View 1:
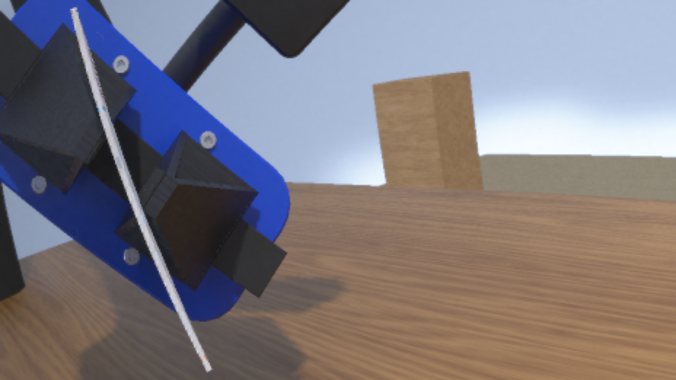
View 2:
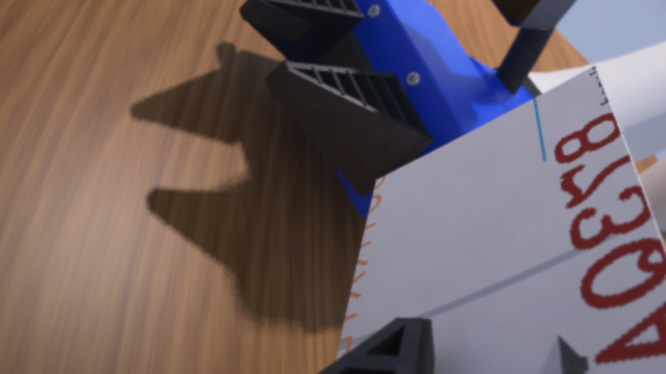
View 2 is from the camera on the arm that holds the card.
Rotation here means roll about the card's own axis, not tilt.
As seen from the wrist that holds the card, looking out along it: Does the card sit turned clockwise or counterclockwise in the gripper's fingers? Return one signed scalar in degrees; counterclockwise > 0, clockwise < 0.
+31.1

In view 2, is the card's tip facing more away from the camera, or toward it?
Away
